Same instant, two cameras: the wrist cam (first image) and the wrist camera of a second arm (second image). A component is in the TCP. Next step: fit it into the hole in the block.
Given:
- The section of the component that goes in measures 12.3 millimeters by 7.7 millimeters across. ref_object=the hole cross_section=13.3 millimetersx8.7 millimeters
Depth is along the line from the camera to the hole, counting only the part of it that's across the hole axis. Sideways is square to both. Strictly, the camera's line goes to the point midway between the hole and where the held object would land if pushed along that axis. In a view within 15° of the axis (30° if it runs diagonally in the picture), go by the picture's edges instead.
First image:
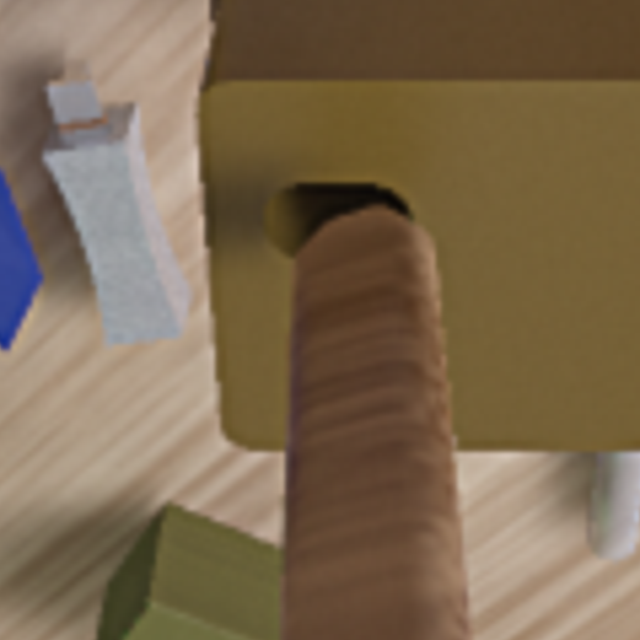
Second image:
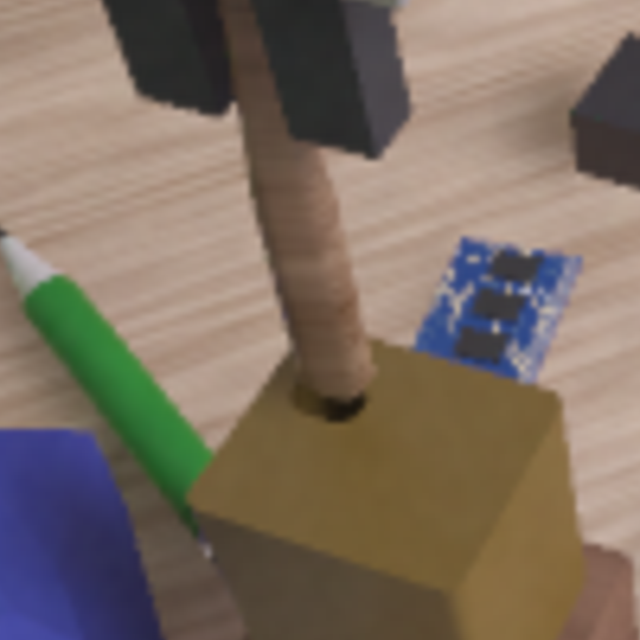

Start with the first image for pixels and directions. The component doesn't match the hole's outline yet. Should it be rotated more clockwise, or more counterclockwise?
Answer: It should be rotated more clockwise.
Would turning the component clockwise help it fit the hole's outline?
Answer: Yes.
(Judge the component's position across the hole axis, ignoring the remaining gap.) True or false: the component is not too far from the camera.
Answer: True
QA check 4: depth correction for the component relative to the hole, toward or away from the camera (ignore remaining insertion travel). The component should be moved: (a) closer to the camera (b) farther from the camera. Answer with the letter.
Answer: b
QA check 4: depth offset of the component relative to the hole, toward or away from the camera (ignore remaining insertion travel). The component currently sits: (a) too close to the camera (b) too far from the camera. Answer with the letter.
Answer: a
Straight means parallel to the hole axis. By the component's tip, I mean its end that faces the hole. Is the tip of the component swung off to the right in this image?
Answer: No.
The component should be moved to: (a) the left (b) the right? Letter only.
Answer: a
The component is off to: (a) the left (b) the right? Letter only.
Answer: b
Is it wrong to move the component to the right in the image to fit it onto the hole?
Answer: Yes
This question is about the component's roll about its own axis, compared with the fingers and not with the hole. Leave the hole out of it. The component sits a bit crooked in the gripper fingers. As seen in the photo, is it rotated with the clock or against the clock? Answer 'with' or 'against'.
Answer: against
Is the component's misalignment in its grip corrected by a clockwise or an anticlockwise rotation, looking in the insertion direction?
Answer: Clockwise
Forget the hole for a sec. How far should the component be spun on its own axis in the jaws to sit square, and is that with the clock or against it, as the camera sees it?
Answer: 19.0 degrees with the clock
